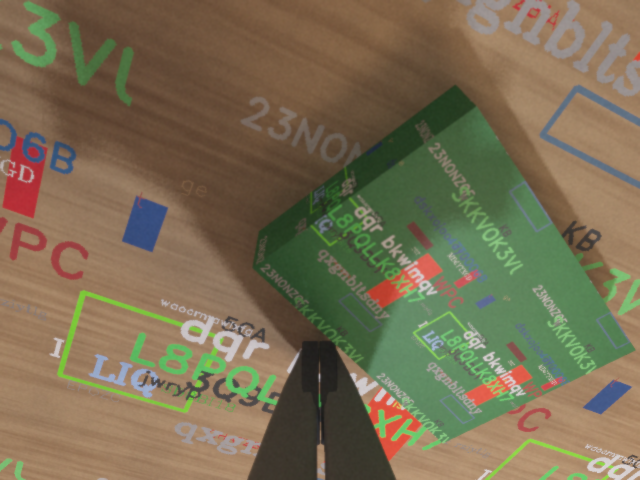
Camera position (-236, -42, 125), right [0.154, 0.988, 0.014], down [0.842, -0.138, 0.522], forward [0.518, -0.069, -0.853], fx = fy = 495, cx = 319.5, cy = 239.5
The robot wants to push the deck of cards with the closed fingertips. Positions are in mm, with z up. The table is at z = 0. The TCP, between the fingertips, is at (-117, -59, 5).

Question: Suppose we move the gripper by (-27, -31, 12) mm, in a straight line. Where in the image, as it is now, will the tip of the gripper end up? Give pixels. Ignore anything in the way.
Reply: (200, 336)

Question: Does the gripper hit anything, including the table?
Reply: No.

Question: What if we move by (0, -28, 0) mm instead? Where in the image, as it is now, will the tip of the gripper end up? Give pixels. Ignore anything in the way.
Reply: (235, 370)
